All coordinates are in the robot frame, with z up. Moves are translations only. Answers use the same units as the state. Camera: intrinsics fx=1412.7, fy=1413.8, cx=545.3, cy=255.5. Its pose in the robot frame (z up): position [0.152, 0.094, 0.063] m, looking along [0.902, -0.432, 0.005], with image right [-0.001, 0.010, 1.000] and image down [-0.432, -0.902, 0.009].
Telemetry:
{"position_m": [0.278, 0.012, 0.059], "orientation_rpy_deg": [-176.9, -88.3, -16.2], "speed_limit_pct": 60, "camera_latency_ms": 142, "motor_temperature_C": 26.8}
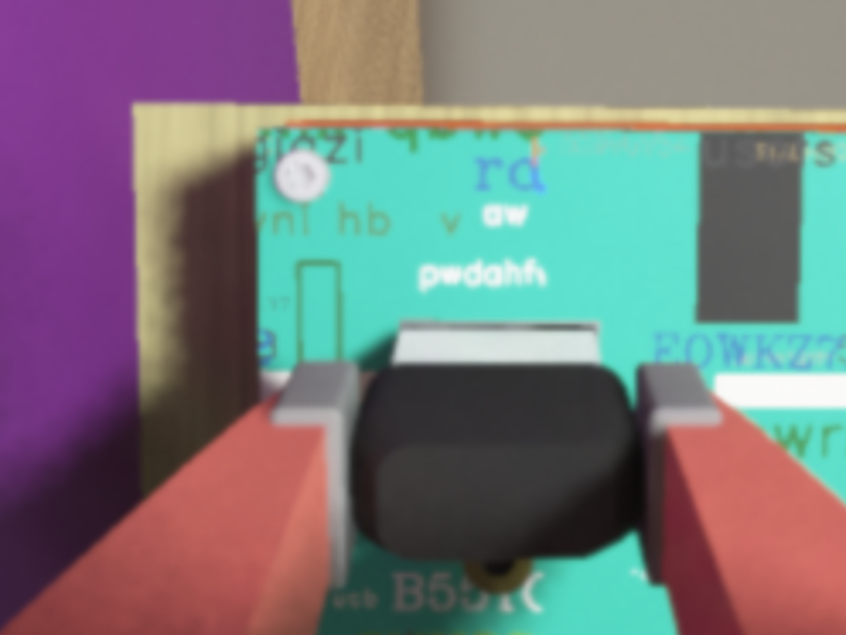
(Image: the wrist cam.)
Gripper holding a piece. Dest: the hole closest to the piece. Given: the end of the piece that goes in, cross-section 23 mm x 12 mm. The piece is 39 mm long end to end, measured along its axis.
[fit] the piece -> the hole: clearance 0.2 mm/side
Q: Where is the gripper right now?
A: [0.278, 0.012, 0.059]
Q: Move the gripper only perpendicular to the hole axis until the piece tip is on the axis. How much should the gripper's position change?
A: [0.000, 0.000, 0.000]
